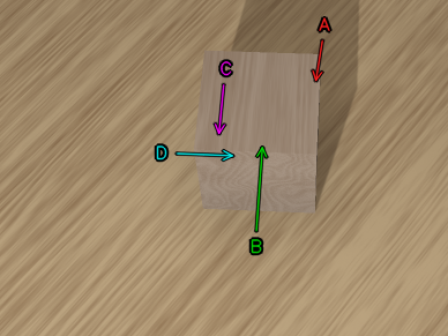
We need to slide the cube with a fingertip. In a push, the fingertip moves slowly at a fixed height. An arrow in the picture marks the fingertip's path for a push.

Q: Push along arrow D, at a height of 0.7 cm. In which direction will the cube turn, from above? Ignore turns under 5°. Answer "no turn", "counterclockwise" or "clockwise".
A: no turn

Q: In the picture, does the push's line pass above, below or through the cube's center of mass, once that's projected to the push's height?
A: Through it

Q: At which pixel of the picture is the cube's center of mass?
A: (260, 133)

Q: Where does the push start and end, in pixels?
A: From (176, 153) to (232, 155)
